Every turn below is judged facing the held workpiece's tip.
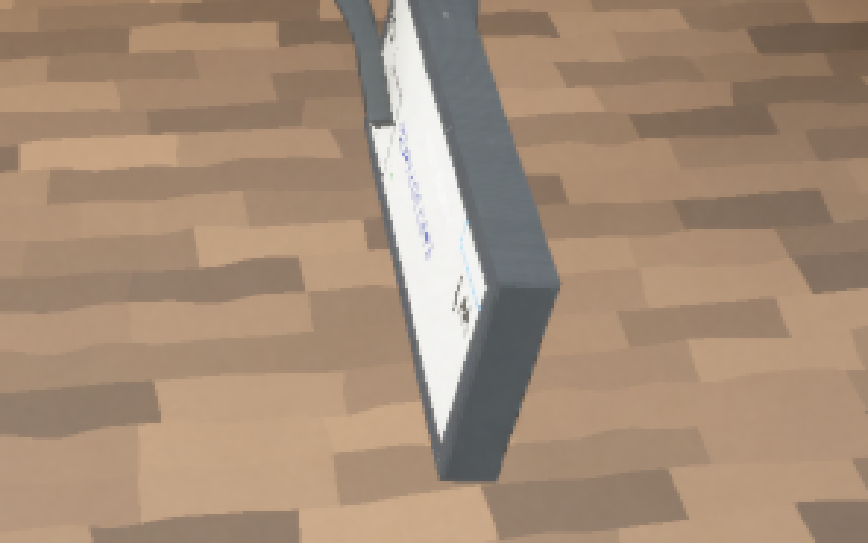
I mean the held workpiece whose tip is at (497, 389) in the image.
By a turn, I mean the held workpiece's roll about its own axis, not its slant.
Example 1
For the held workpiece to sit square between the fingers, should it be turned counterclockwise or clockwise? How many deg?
Counterclockwise, 17°

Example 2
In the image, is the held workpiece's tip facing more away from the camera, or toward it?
Toward
